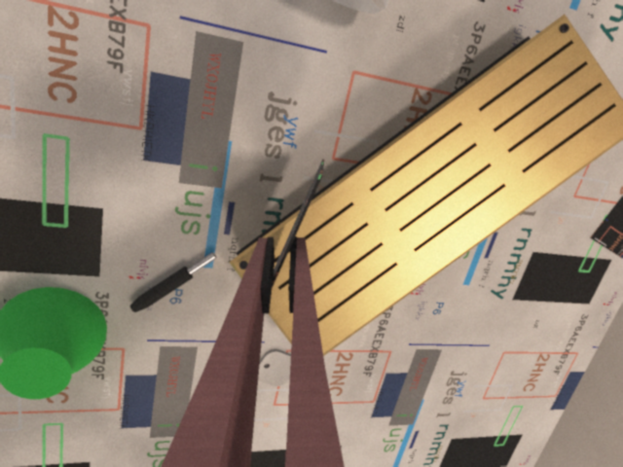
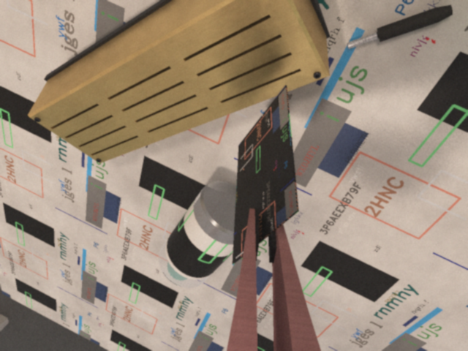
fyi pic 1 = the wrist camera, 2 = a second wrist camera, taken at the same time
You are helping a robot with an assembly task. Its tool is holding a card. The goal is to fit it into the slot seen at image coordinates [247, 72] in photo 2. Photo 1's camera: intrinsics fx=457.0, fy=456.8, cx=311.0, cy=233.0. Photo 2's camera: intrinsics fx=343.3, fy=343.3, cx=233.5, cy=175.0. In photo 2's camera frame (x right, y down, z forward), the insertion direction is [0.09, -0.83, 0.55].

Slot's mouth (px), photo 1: (323, 256)
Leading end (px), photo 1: (299, 212)
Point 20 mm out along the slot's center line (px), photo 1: (324, 261)
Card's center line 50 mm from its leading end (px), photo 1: (291, 235)
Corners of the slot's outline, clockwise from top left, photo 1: (278, 286), (365, 222), (368, 225), (280, 289)
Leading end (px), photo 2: (260, 117)
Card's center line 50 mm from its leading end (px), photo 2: (261, 179)
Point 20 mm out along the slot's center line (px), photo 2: (244, 97)
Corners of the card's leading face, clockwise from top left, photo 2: (284, 86), (285, 87), (240, 144), (239, 143)
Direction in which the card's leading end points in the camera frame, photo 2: [0.05, -0.75, 0.66]
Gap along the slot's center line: 13.3 mm
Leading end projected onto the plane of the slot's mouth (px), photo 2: (261, 102)
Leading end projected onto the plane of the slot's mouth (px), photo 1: (300, 212)
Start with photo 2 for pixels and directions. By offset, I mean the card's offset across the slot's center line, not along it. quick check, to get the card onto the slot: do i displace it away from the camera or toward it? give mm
toward the camera, 22.5 mm
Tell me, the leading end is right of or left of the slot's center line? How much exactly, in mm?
Right, 10.1 mm
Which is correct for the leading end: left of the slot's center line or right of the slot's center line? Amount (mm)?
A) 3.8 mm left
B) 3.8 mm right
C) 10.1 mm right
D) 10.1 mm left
C
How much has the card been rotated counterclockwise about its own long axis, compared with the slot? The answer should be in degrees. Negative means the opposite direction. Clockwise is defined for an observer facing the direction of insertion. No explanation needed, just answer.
+29
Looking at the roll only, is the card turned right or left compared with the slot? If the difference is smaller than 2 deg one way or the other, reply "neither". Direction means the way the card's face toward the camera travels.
Left
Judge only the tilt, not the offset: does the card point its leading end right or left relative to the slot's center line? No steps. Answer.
Left
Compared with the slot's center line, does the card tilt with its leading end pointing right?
No
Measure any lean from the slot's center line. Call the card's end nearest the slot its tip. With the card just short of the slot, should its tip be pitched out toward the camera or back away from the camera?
Out toward the camera
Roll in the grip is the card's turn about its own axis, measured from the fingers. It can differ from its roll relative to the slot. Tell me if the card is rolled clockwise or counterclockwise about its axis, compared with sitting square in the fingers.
Clockwise
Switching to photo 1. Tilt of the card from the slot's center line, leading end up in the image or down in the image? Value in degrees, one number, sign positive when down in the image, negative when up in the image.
-8
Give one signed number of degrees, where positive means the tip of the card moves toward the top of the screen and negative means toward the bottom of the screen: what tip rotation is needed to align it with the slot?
-8
